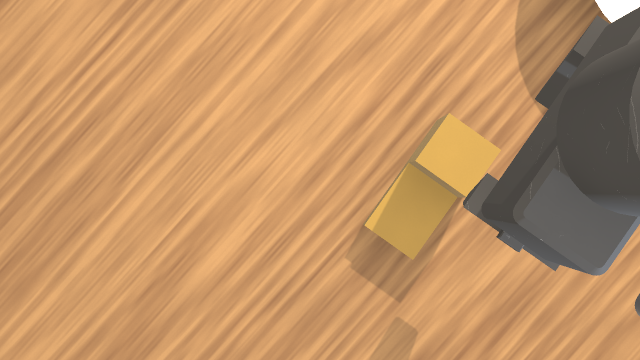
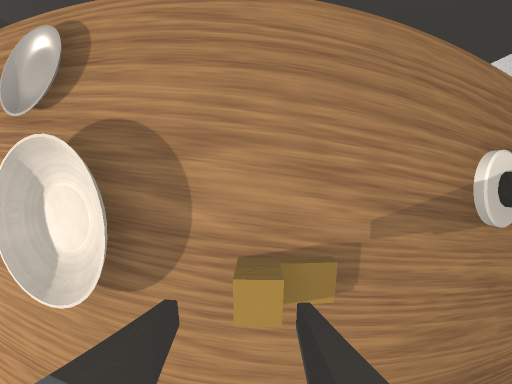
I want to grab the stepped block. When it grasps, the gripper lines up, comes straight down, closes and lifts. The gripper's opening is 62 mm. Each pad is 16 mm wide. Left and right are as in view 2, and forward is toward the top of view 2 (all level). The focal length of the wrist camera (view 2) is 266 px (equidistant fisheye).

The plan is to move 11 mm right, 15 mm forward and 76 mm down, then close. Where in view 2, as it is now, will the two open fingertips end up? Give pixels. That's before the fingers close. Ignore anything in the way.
(217, 248) and (297, 248)

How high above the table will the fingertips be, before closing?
27 mm

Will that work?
No.
